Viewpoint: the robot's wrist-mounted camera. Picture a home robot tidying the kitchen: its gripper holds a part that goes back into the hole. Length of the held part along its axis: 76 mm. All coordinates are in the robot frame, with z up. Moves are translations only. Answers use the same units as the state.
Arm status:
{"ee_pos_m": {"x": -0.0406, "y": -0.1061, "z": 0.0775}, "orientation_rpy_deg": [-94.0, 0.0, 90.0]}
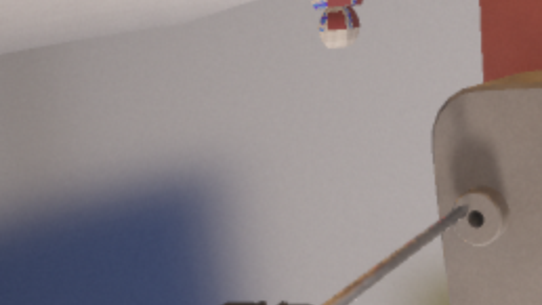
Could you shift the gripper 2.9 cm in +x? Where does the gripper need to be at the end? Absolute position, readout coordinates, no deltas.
{"x": -0.0116, "y": -0.1061, "z": 0.0775}
